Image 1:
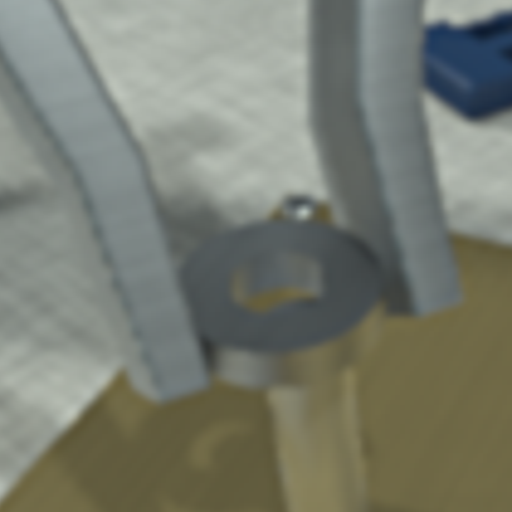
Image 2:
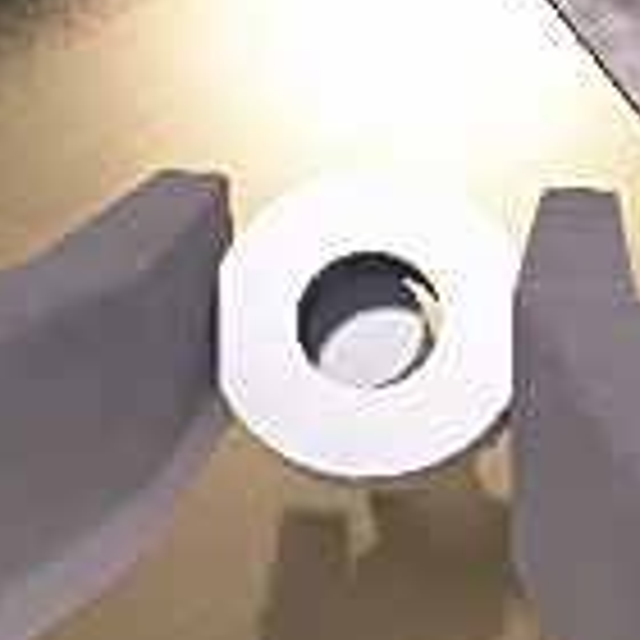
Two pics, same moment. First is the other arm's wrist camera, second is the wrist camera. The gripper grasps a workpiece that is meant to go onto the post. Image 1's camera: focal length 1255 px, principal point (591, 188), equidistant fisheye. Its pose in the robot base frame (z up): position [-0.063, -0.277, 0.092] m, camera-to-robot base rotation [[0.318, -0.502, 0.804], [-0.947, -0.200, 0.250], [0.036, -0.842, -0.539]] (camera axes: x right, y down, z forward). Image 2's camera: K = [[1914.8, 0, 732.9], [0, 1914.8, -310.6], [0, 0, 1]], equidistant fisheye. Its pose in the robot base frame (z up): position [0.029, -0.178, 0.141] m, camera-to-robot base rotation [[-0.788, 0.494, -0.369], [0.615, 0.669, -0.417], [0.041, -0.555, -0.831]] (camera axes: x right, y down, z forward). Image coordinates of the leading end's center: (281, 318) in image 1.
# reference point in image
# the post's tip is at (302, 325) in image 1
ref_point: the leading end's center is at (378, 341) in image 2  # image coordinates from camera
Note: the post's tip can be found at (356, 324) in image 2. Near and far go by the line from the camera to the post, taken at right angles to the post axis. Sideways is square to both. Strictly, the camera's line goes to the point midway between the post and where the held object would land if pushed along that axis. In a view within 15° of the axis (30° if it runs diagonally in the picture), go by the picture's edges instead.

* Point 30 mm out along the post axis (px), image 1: (273, 72)
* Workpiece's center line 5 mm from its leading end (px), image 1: (277, 281)
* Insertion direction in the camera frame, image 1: [-0.04, 0.84, 0.54]
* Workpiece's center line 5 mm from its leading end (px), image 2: (368, 319)
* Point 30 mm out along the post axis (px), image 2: (282, 187)
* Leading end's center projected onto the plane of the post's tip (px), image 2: (380, 343)
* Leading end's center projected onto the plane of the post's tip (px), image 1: (282, 323)
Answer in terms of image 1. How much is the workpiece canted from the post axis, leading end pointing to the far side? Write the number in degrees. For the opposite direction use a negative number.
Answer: 3
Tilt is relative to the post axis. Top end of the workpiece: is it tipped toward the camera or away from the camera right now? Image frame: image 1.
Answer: toward
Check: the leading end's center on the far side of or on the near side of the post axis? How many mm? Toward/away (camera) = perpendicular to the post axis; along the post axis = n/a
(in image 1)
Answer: Far side, 0.7 mm
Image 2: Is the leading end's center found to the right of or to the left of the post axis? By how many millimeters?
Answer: Right, 0.8 mm
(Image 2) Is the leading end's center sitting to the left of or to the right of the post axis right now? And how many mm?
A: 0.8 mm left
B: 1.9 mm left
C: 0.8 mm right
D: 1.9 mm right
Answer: C
